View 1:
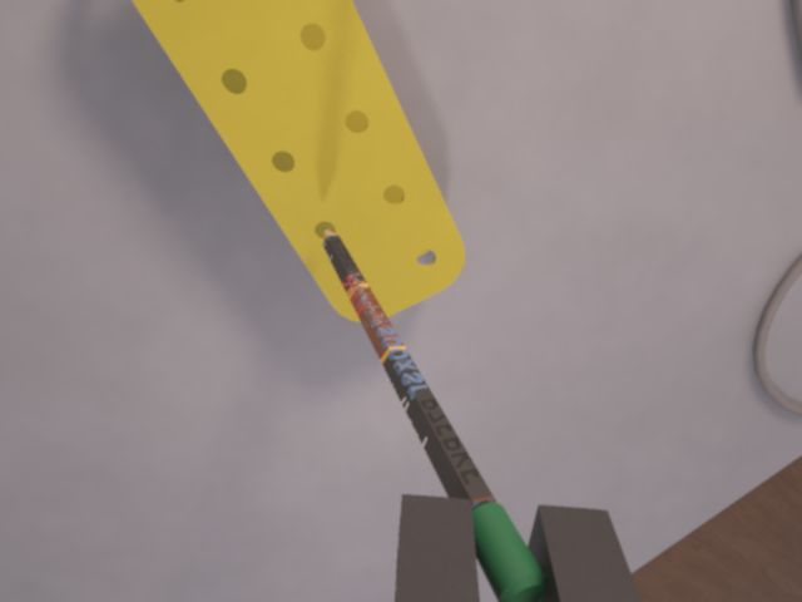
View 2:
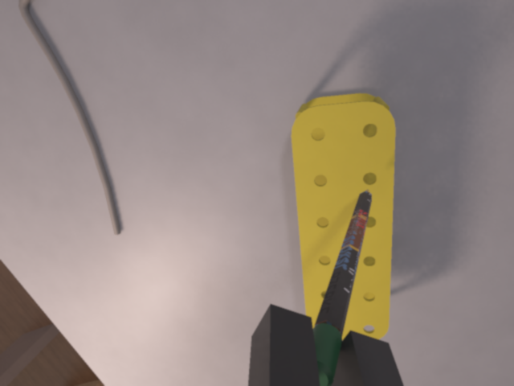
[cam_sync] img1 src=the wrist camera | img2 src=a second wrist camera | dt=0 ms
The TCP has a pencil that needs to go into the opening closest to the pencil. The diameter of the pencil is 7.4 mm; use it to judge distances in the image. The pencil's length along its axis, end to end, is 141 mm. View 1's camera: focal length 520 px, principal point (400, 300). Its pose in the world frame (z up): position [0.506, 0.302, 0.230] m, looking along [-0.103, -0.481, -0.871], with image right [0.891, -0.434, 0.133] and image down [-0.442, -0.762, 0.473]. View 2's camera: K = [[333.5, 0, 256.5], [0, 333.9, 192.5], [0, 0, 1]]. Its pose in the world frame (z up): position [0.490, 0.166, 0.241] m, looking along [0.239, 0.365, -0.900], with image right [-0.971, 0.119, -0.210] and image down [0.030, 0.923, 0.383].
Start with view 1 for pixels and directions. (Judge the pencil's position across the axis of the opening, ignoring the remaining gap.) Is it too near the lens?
Yes
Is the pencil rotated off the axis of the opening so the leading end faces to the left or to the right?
left
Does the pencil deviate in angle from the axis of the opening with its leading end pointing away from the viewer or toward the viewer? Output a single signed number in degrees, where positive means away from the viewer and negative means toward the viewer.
-1
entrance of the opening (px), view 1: (325, 231)
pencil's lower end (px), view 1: (324, 229)
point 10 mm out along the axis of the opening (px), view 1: (325, 241)
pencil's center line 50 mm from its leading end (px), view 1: (359, 292)
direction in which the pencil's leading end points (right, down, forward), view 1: [-0.32, -0.47, 0.82]
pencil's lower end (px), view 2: (367, 189)
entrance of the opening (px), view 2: (369, 178)
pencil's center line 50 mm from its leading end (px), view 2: (359, 220)
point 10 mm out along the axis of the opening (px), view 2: (371, 184)
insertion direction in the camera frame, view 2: [0.21, -0.38, 0.90]
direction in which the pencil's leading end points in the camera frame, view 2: [0.37, -0.29, 0.88]
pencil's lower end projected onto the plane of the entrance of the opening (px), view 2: (366, 184)
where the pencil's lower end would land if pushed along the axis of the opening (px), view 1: (324, 220)
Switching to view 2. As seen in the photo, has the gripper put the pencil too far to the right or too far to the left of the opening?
It has put it too far to the left.
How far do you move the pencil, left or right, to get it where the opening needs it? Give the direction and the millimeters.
3 mm right
